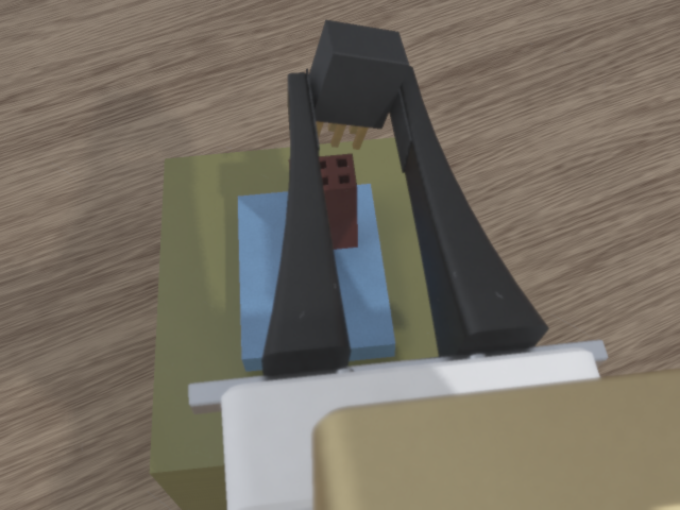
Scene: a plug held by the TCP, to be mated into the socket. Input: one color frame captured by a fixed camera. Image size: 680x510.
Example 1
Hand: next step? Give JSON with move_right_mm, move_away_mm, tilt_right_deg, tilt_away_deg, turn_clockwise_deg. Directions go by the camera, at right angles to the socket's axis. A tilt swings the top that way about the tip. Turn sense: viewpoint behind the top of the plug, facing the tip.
{"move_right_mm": -4.6, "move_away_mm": 0.4, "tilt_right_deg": -18, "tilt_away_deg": -5, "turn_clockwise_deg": 2}
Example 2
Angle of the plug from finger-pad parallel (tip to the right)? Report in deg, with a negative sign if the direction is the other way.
-13.8
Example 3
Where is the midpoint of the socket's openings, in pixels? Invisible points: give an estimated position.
(322, 172)
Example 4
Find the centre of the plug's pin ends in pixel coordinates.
(332, 136)
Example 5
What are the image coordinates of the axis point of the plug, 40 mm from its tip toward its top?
(366, 43)
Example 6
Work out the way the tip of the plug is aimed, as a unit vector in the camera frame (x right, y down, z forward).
[-0.28, 0.61, 0.74]
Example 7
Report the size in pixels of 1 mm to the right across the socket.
2.6
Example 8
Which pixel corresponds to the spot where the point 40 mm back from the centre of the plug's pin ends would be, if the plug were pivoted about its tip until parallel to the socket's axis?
(328, 47)
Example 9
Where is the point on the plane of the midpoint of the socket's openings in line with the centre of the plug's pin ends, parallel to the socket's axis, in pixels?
(334, 172)
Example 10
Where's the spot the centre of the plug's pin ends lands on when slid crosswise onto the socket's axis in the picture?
(319, 137)
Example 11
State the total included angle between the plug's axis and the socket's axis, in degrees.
18.6°
